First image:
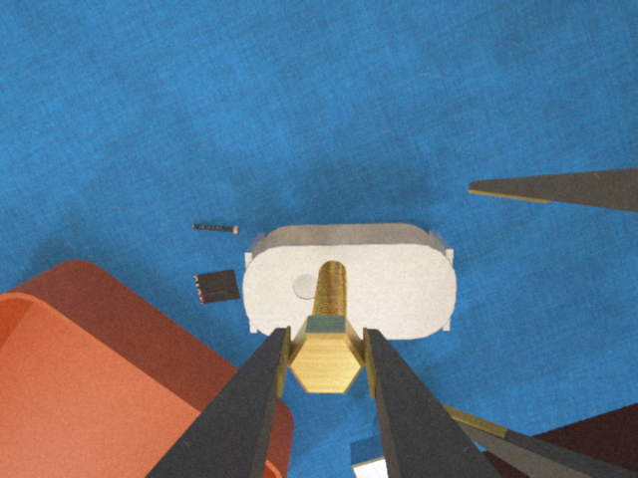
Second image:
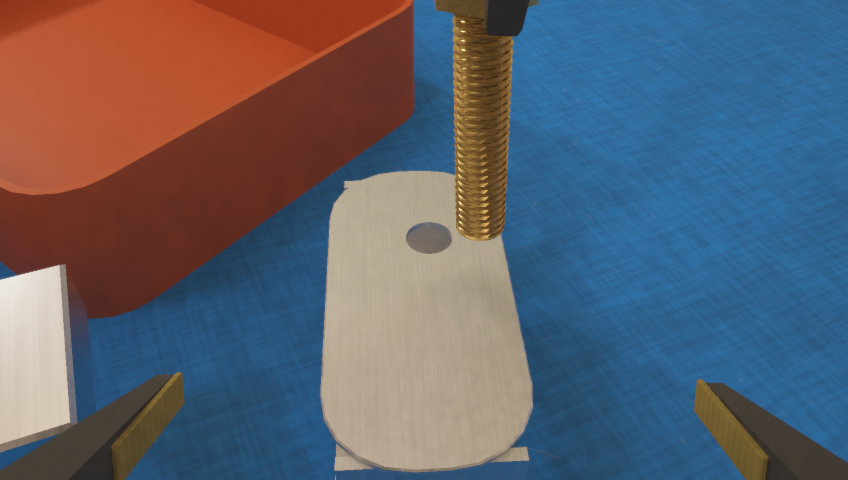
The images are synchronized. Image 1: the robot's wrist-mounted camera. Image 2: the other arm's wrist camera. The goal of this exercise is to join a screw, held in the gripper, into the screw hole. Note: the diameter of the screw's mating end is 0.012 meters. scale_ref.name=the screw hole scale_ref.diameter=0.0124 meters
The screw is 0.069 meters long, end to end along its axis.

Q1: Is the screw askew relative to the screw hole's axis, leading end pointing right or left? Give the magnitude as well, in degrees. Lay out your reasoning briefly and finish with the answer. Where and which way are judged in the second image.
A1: Leading end at [480, 226]
50 mm back along its center line: [483, 31]
If it were straight, that would be at [495, 33]
The difference has a component of 11.7 px left
At about 5.18 px/mm, that's 11.7 / 5.18 = 2.3 mm
Its back end leans asin(2.3 / 50) = 3° that way, so its leading end points right
Answer: 3 degrees right

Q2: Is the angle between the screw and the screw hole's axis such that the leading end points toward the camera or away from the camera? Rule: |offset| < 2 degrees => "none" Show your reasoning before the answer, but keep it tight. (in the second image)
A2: If it were straight, the screw would be seen about 48° from end-on
It's seen about 49° from end-on
Its back end leans 49 - 48 = 1° away from the camera, so its leading end points toward the camera
Answer: none

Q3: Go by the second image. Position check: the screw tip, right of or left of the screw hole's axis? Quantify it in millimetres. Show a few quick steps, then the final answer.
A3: Leading end at [480, 226], screw hole at [429, 237]
Gap along the axis ≈ 14.4 mm
Pushed straight in, it lands at [477, 268]
Its miss has a component of 49.2 px right
Scale that way ≈ 3.86 px/mm
Offset = 49.2 / 3.86 = 12.7 mm
Answer: 12.7 mm right

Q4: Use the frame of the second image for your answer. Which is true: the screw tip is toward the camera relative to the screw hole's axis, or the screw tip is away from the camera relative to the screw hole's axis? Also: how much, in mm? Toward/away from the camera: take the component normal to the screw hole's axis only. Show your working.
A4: The second image: leading end at [480, 226], screw hole at [429, 237]
The first image: leading end at [332, 273], screw hole at [306, 287]
Let g be the gap along the axis, d the offset away from the second image's camera, and s the offset to the right in the second image
s ≈ 12.7 mm
In the second image it looks 2.9 mm out along the axis: 0.73 g + 0.68 d - 0.03 s = 2.9
In the first image it looks 9.6 mm across the axis (right is positive): -1.0 d - 0.08 s = 9.6
Solving: g = 14.4 mm, d = -10.6 mm
Answer: 10.6 mm toward

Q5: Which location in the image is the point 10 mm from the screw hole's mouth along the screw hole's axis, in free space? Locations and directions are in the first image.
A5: [305, 295]

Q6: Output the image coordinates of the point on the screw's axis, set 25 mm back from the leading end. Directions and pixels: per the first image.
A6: [330, 298]

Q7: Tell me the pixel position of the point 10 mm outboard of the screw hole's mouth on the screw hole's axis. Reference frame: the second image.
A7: [429, 208]

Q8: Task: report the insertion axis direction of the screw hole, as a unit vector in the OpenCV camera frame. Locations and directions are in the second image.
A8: [-0.01, 0.74, 0.68]

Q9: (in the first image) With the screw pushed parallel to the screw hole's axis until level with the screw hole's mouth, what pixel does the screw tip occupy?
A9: [333, 262]

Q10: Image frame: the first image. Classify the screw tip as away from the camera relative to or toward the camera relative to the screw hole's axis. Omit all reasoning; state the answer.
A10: Toward

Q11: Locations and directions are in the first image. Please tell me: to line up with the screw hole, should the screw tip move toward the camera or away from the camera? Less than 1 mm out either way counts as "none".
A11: Away

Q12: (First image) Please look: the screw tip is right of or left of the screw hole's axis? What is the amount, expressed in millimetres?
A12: 10.6 mm right

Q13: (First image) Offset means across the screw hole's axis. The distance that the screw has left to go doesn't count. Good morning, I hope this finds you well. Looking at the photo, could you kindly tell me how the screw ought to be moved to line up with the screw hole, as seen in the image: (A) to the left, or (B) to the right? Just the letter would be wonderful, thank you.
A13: A
